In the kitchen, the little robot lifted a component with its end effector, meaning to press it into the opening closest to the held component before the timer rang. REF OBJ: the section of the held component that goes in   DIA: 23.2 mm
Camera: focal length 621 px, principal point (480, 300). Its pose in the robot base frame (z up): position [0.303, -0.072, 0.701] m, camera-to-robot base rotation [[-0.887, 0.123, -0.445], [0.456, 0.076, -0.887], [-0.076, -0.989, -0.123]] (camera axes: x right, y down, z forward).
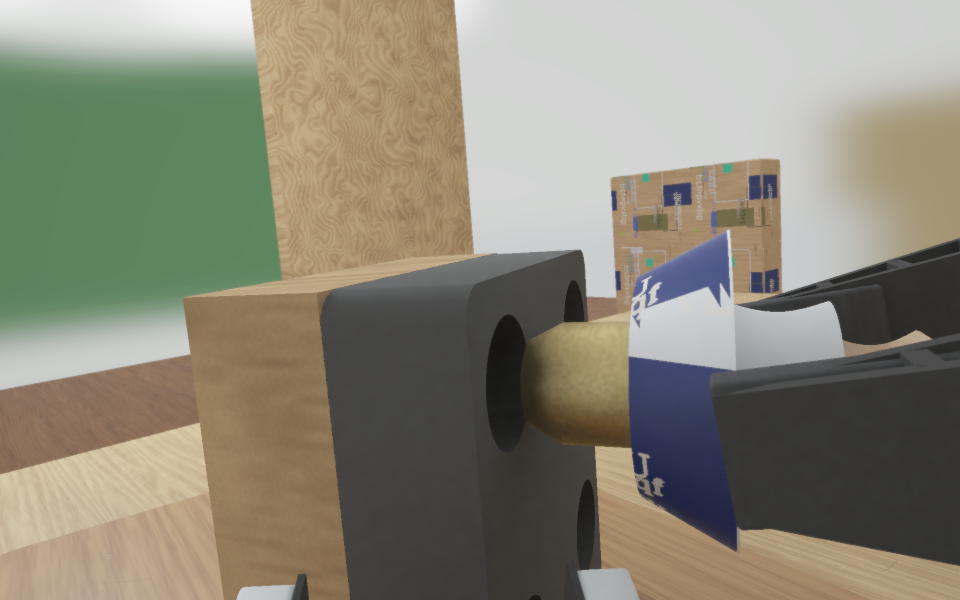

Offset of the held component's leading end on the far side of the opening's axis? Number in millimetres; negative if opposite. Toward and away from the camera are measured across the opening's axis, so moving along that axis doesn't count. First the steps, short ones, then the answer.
Tip at (533, 381), opening at (509, 382)
Gap along the axis ≈ 2.9 mm
Pushed straight in, it lands at (519, 381)
Its miss has a component of 9.2 px away from the camera
Scale that way ≈ 1.6 px/mm
Offset = 9.2 / 1.6 = 5.7 mm
So: 5.7

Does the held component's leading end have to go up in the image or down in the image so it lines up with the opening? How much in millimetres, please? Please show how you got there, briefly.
Tip at (533, 381), opening at (509, 382)
Gap along the axis ≈ 2.9 mm
Pushed straight in, it lands at (519, 381)
Its miss has a component of 1.3 px up in the image
Scale that way ≈ 5.22 px/mm
Offset = 1.3 / 5.22 = 0.2 mm
So: 0.2 mm down

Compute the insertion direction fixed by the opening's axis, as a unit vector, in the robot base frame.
[0.67, -0.74, 0.00]

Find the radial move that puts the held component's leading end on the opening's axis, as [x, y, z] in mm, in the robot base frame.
[4.2, 3.8, 1.3]

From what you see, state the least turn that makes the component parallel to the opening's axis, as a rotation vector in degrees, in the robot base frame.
[0, 0, 0]

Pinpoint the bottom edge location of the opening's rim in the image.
(508, 452)

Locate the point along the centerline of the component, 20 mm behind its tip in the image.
(637, 384)

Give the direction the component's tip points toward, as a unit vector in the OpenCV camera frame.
[-0.93, 0.03, 0.36]
